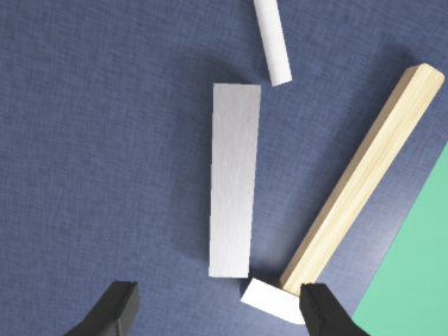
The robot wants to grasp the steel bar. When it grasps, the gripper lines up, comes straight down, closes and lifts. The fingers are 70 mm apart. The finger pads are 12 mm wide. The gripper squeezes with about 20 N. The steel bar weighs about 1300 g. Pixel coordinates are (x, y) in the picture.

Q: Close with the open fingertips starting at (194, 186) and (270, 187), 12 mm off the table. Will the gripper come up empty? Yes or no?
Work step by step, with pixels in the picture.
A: Way in: clear.
The fingers overlap it by 15 mm from their tips.
Width at the pads: 37 mm
Once gripped, the pads press on it head-on.
Weight: about 1300 g
Center of mass: (232, 187), 0 mm horizontally from the middle of where it's gripped
The pads can hold that.
Answer: No
